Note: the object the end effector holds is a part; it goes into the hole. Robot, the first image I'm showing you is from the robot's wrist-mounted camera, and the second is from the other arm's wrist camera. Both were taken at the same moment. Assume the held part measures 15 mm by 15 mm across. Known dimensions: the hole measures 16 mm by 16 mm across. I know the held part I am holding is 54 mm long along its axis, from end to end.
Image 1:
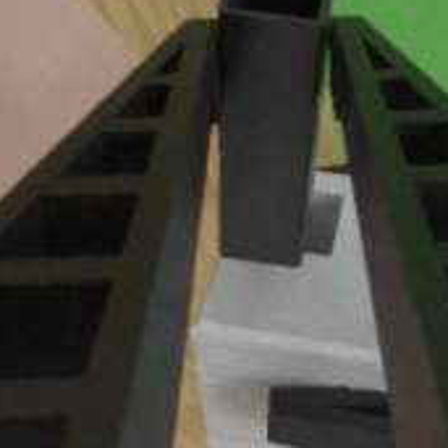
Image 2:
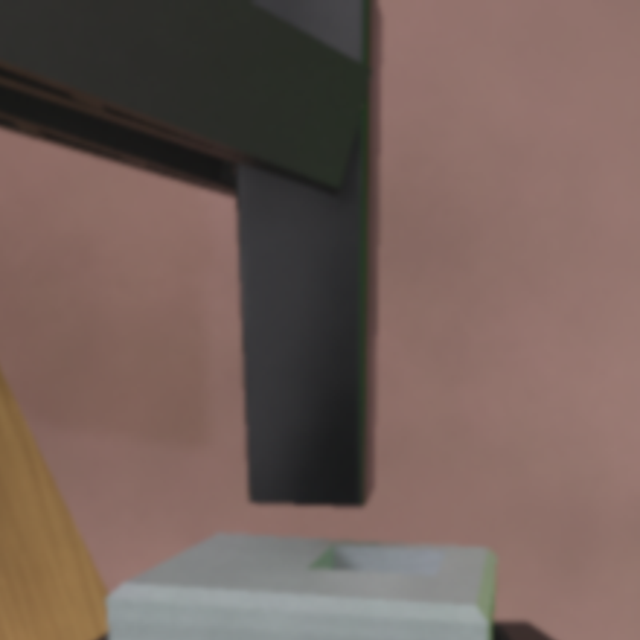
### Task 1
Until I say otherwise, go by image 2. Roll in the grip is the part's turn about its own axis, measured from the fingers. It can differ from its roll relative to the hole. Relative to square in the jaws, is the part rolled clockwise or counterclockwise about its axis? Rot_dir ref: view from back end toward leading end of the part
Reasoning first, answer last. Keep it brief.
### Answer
Across its leading end, its midline runs from [259, 492] to [370, 496]
Square in the fingers, that would run from [257, 494] to [370, 494]
So it's rolled about 10° clockwise
Answer: Clockwise
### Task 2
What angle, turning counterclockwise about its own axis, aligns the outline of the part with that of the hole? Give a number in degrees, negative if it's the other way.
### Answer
-4
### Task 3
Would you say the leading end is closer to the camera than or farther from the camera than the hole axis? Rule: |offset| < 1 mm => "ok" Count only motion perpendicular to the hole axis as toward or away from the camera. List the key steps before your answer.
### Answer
Image 2: leading end at [314, 494], hole at [380, 559]
Image 1: leading end at [266, 229], hole at [298, 219]
Let g be the gap along the axis, d the offset away from image 2's camera, and s the offset to the right in image 2
s ≈ -8.8 mm
In image 2 it looks 8.3 mm out along the axis: 0.98 g + 0.2 d + 0.01 s = 8.3
In image 1 it looks -5.9 mm across the axis (right is positive): -1.0 d + 0.02 s = -5.9
Solving: g = 7.4 mm, d = 5.7 mm
Answer: Farther
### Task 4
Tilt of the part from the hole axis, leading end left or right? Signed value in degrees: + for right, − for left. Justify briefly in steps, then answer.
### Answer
Leading end at [314, 494]
50 mm back along its center line: [309, 40]
If it were straight, that would be at [315, 48]
The difference has a component of 5.1 px left
At about 8.92 px/mm, that's 5.1 / 8.92 = 0.6 mm
Its back end leans asin(0.6 / 50) = 1° that way, so its leading end points right
Answer: 1
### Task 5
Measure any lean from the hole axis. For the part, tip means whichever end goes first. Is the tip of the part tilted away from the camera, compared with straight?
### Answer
Yes
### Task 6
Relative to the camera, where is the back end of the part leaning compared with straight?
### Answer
Toward the camera
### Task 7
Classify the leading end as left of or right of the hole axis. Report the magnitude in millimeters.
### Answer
Left, 8.8 mm
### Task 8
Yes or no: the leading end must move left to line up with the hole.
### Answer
No
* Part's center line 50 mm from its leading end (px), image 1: [278, 9]
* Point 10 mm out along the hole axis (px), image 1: [298, 185]
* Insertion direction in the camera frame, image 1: [-0.03, 0.76, 0.66]
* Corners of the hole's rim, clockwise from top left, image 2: [306, 568], [332, 544], [446, 551], [435, 575]
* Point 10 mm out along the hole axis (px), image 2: [382, 481]
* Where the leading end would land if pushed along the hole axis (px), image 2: [314, 549]
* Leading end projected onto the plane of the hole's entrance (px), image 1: [267, 255]
